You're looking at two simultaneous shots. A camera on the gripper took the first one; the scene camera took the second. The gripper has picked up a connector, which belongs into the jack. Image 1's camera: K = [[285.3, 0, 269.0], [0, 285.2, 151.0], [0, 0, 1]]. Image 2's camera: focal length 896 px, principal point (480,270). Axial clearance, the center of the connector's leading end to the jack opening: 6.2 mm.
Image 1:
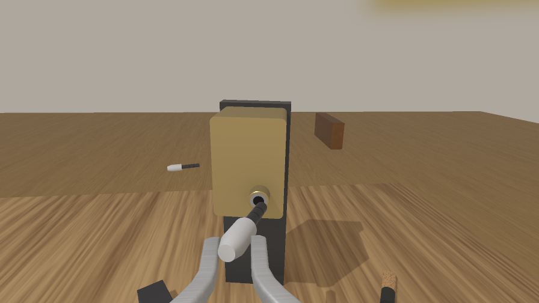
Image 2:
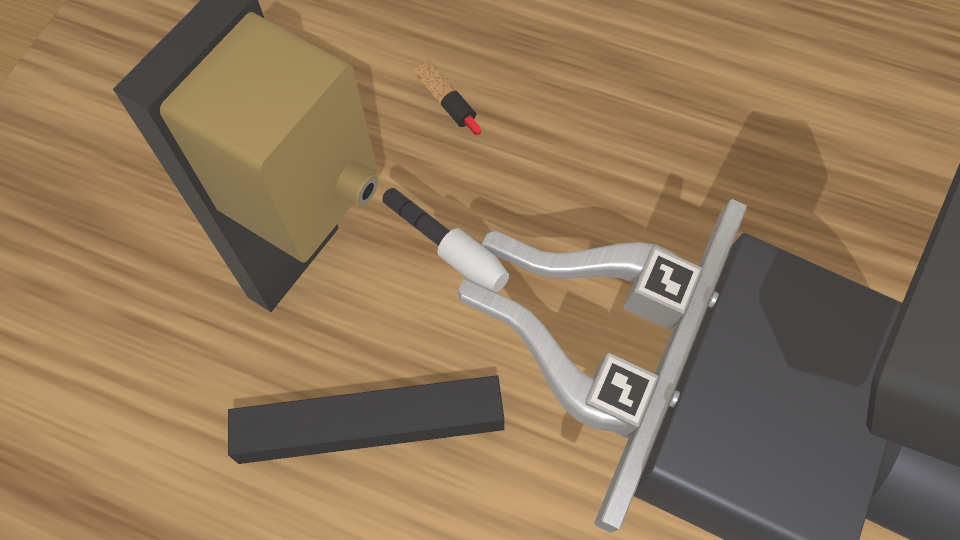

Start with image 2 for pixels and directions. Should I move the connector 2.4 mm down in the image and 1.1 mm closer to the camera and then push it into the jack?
Not yet. Tilt the connector's rear end 7° up in the image and 11° farther from the camera, pivoting on its tip. Then make that move, and guide it straight in.

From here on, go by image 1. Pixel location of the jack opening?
(258,201)

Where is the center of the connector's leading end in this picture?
(262,206)

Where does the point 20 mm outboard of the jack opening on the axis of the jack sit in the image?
(254,219)

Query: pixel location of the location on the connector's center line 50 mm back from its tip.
(229,249)

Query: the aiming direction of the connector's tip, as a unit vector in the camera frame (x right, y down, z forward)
[0.24, -0.16, 0.96]

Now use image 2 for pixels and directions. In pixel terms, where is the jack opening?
(368,191)

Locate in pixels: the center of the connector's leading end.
(387,194)

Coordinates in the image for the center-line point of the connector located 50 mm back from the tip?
(494,277)

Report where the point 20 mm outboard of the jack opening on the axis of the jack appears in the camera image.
(416,219)

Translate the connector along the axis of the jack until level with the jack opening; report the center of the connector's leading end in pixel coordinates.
(372,185)

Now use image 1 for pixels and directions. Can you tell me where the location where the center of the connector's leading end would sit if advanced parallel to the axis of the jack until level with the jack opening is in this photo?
(263,201)
